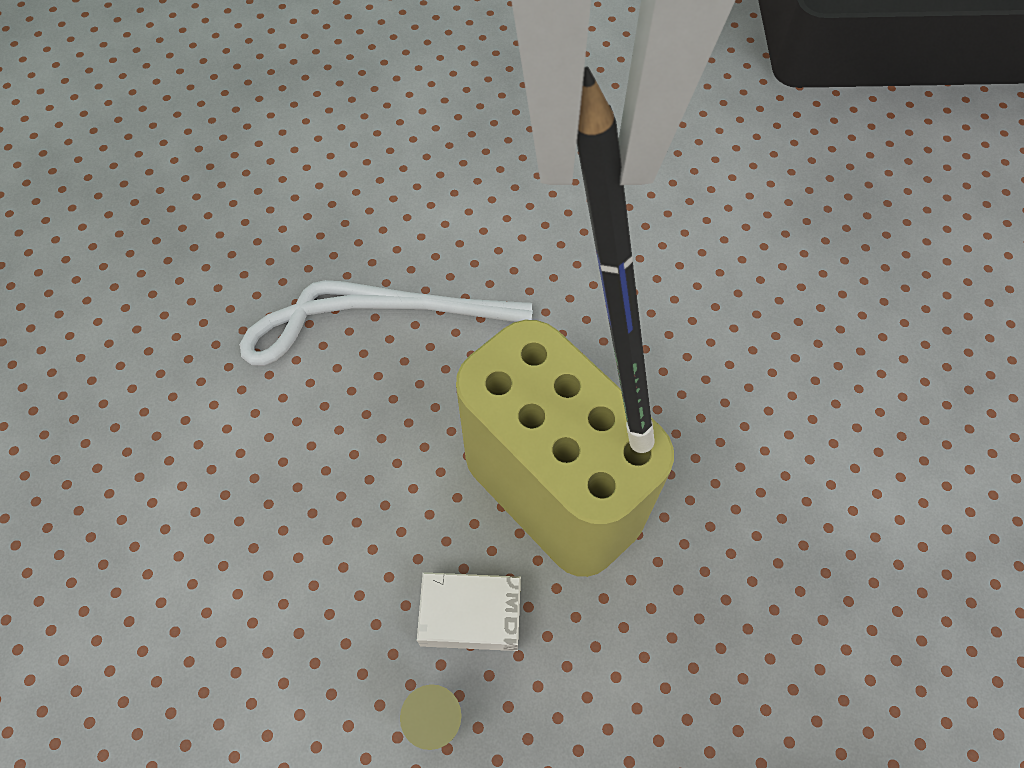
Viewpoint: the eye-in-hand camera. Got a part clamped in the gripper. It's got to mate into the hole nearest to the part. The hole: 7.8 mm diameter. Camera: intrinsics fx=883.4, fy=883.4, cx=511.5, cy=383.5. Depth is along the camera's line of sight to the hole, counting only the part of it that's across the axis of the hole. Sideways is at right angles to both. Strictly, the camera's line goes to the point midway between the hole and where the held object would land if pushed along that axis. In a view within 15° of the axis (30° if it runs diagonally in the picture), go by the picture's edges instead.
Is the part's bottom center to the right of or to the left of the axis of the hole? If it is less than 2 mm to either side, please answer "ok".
ok

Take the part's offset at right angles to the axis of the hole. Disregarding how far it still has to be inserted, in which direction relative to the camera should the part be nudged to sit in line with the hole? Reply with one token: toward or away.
toward

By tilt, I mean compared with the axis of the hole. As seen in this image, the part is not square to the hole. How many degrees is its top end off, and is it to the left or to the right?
10.1 degrees, to the left

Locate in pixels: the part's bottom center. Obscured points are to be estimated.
[642, 442]

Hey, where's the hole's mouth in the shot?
[637, 452]

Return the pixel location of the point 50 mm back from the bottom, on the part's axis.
[630, 363]

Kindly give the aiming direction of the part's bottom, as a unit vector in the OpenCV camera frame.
[0.19, 0.43, 0.88]

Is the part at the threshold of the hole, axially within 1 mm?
Yes

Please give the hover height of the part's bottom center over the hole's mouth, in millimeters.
0.6 mm

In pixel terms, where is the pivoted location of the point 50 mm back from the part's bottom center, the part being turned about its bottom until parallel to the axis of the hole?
[670, 363]

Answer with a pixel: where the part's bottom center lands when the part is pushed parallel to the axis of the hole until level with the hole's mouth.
[641, 443]
